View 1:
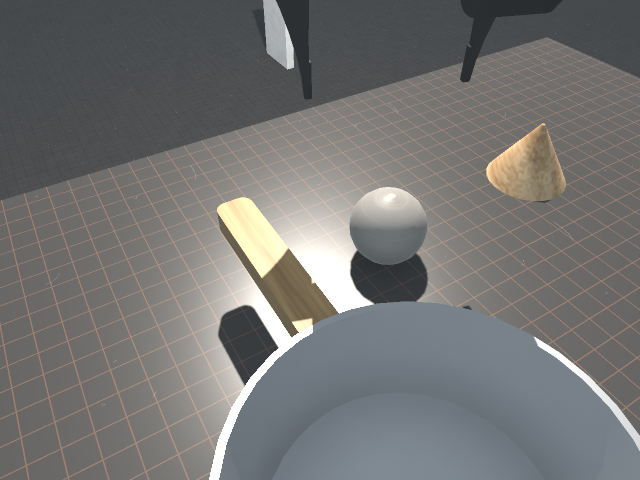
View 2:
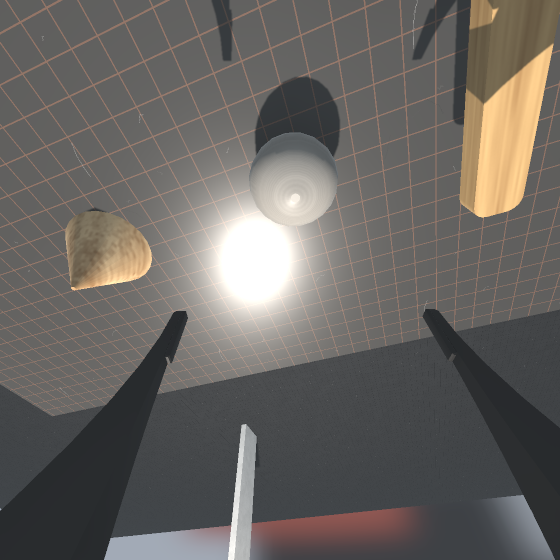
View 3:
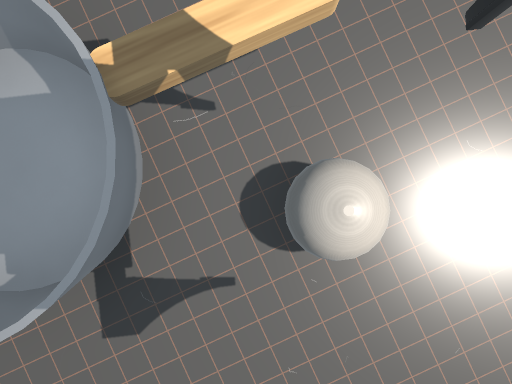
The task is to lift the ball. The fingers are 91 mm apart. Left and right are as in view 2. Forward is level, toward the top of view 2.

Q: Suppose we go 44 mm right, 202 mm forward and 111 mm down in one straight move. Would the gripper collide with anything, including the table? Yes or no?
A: Yes
